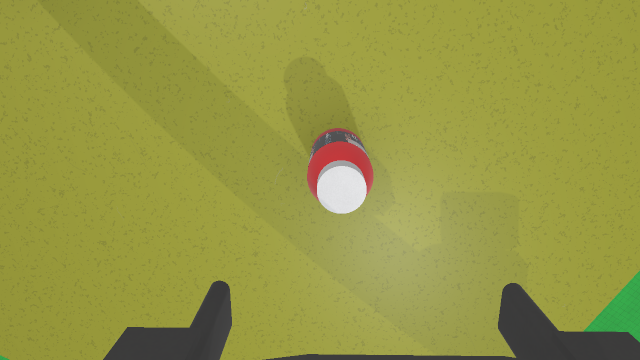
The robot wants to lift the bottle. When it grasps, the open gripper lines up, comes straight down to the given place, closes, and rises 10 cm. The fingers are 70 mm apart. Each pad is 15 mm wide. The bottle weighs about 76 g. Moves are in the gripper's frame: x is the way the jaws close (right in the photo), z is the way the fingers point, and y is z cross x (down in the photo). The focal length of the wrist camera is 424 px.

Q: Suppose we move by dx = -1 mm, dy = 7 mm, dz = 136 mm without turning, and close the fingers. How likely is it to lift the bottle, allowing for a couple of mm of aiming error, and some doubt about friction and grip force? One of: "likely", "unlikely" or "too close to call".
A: likely
